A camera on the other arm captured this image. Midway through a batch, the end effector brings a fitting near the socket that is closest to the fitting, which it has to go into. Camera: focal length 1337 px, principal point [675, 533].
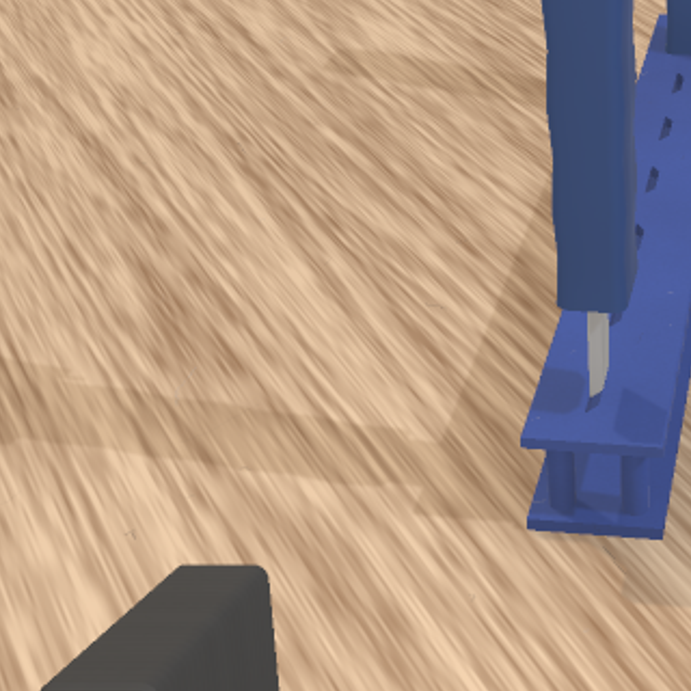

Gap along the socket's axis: 4.1 mm
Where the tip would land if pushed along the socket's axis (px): [601, 396]
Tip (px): [600, 376]
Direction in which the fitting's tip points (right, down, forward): [-0.01, 0.76, 0.65]
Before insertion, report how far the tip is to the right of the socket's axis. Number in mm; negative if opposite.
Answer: 0.8
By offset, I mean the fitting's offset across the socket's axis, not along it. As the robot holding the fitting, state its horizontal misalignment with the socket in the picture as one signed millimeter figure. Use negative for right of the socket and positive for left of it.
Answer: -0.8 mm
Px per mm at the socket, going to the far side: 3.2
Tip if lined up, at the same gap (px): [596, 370]
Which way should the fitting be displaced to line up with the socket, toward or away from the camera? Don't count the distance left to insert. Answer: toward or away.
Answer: away
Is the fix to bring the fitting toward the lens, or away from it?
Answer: Away from the lens, 1.8 mm.
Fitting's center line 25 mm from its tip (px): [597, 246]
